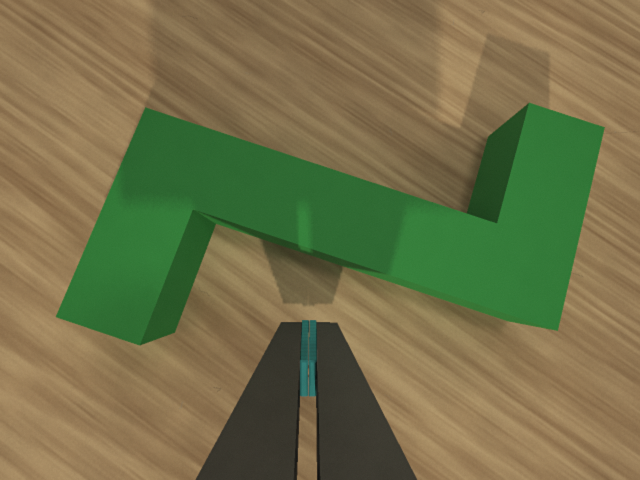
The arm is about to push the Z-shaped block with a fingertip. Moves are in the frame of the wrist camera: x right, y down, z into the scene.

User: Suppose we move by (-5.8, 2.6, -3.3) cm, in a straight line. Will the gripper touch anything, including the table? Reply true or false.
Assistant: false

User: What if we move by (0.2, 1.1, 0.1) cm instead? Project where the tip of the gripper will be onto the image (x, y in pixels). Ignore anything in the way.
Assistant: (313, 366)

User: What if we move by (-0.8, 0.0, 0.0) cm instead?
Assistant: (285, 336)

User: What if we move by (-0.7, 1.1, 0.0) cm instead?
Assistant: (290, 366)

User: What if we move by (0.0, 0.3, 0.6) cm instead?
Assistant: (309, 340)
